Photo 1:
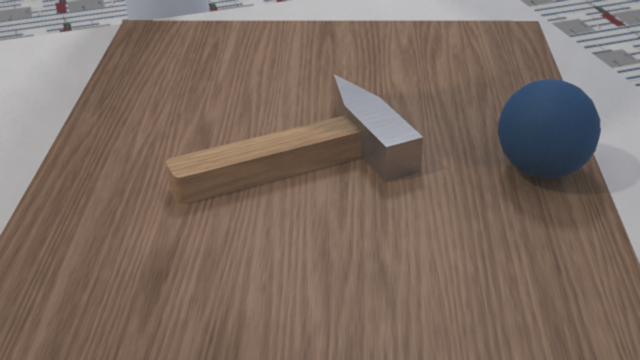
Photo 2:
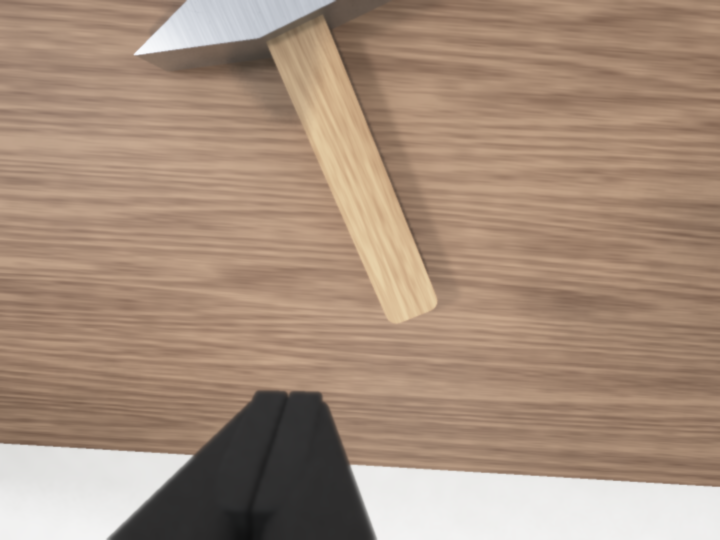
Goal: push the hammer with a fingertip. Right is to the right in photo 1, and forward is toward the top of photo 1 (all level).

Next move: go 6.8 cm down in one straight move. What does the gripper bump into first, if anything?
Nothing
